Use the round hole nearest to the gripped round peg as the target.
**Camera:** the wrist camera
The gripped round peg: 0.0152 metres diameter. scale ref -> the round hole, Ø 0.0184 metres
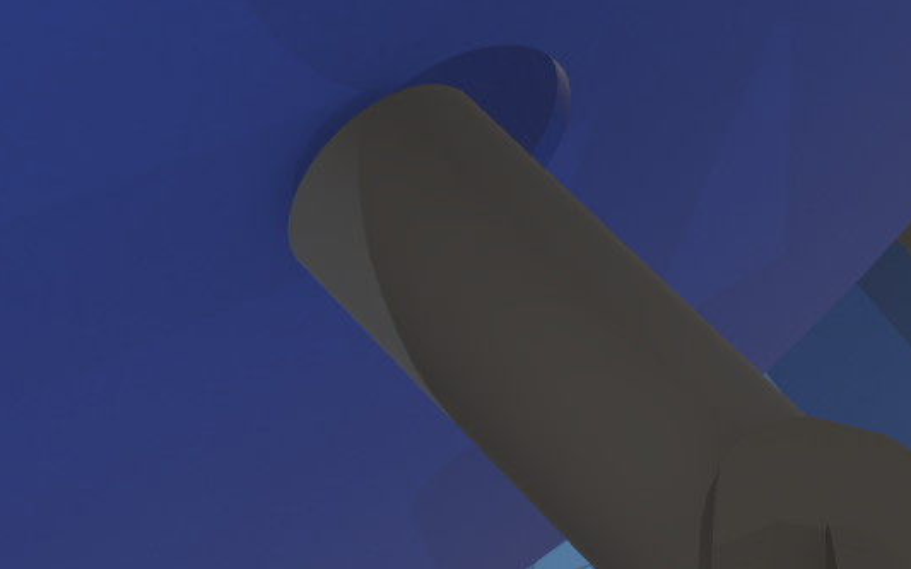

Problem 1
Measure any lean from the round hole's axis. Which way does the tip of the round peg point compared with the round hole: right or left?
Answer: Left
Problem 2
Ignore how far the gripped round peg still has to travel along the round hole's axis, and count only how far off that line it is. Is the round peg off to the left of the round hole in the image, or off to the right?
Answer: It's off to the left.
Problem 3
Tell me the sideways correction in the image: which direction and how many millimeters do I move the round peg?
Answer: Right, 4.5 mm
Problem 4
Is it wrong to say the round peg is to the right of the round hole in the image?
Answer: Yes
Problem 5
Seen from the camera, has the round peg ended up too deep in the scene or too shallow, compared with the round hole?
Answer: Too shallow
